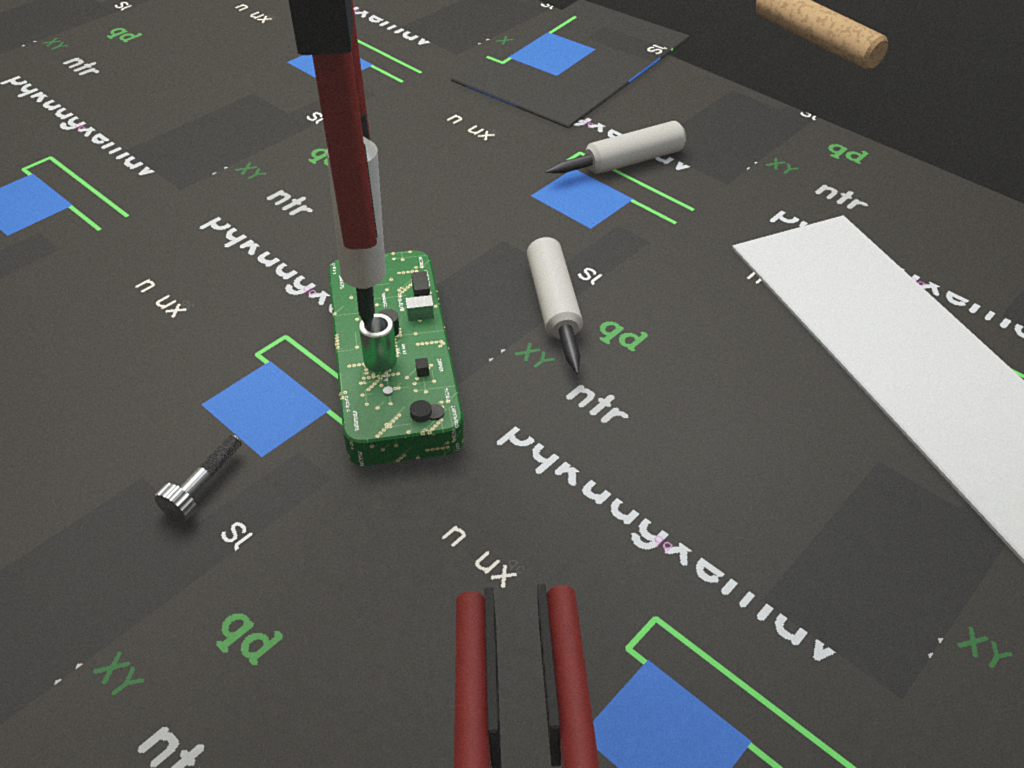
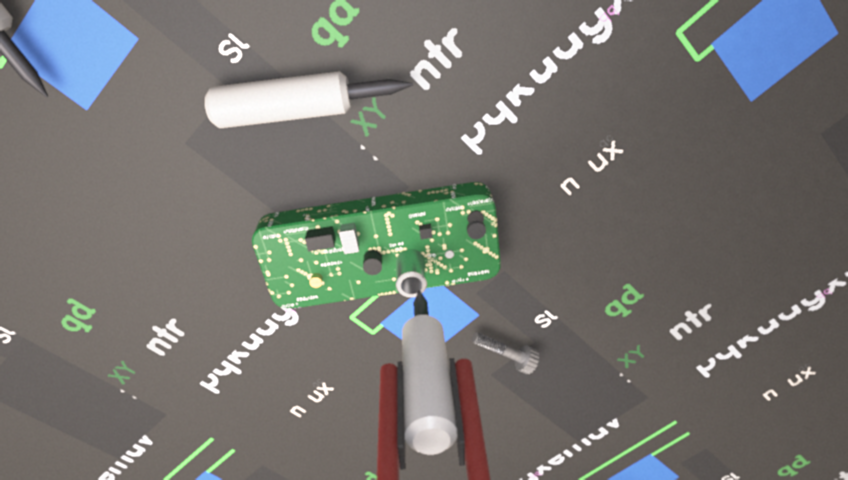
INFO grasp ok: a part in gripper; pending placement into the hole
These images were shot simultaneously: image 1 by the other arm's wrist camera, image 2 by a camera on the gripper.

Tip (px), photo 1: (368, 330)
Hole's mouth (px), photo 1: (376, 324)
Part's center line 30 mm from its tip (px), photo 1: (361, 257)
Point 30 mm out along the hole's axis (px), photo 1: (367, 251)
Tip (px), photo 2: (419, 290)
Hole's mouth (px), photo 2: (411, 285)
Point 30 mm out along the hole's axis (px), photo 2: (414, 340)
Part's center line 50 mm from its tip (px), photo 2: (427, 389)
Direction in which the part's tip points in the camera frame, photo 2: [-0.05, -0.48, 0.87]
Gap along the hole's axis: 0.2 mm
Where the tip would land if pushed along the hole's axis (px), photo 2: (419, 290)
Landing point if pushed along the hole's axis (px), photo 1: (368, 330)
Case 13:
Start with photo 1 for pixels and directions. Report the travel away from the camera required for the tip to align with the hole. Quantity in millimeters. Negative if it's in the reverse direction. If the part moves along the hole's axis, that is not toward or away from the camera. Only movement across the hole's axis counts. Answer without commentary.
2.5
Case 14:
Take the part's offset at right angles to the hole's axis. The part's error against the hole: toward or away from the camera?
Toward
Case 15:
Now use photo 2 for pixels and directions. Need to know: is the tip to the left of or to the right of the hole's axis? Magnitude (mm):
Right, 2.8 mm
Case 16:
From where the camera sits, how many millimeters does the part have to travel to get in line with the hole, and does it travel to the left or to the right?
2.8 mm, to the left
